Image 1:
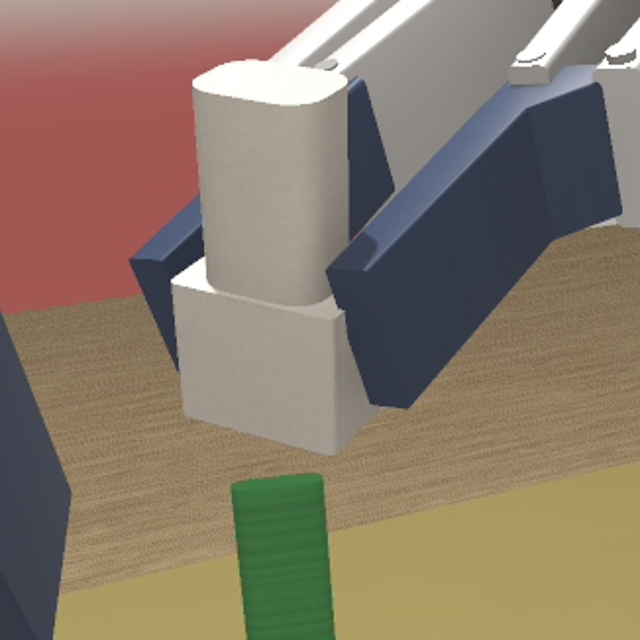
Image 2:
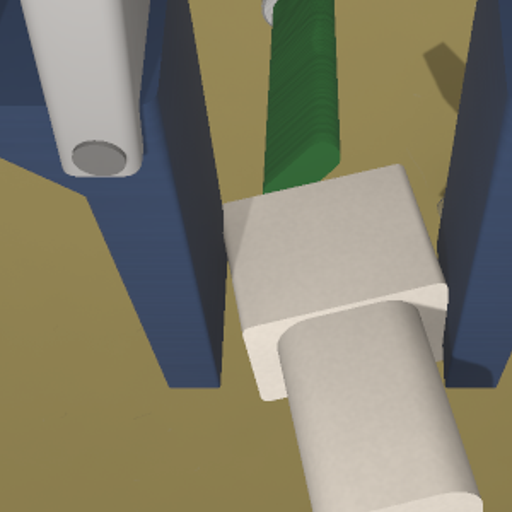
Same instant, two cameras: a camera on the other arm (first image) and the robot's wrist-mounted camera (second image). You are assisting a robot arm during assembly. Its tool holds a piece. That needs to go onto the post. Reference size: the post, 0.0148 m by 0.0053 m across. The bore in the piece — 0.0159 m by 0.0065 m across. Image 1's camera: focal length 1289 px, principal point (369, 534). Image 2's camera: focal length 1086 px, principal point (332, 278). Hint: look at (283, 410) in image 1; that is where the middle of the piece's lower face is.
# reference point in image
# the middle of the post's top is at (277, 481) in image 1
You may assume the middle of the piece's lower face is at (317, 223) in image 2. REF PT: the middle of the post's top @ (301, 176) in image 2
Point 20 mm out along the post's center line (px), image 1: (265, 358)
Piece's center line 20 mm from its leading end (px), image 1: (278, 291)
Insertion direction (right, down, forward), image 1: [0.06, 0.92, 0.38]
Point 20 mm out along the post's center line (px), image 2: (300, 258)
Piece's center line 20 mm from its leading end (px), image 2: (347, 331)
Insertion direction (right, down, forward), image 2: [-0.02, -0.64, 0.77]
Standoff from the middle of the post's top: 12 mm
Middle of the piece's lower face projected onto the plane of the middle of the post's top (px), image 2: (317, 175)
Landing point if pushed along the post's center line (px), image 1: (289, 483)

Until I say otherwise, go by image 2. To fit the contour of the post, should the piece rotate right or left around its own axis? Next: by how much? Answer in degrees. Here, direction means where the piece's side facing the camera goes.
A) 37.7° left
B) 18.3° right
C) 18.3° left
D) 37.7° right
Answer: A

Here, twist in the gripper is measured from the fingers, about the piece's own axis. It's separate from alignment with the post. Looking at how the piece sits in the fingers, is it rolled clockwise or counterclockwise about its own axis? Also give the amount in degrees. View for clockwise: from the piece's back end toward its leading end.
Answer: 6.3° counterclockwise

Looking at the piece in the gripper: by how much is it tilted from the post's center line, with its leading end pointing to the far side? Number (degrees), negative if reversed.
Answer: -9.7

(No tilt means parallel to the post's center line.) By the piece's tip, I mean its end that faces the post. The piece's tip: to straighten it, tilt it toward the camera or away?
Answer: Away, by 9.7°.

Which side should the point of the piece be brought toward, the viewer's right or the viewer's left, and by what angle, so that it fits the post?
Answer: The viewer's right, 10.9°

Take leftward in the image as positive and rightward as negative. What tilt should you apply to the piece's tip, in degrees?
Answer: -10.9°

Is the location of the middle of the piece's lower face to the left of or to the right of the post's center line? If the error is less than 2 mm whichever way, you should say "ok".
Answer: Right

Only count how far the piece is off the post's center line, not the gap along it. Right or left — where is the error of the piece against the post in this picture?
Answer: Right

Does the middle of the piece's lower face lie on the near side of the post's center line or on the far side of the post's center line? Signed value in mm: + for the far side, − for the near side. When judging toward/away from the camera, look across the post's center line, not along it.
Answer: 0
